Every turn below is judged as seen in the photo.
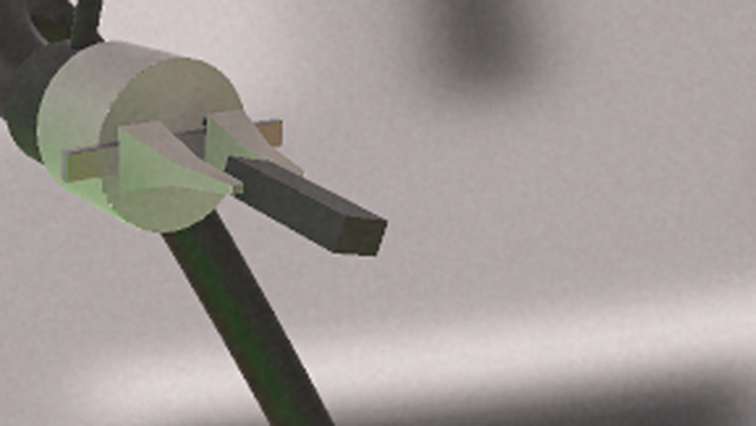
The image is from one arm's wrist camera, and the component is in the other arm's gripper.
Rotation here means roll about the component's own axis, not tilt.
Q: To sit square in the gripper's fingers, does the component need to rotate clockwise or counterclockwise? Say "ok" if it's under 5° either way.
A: counterclockwise
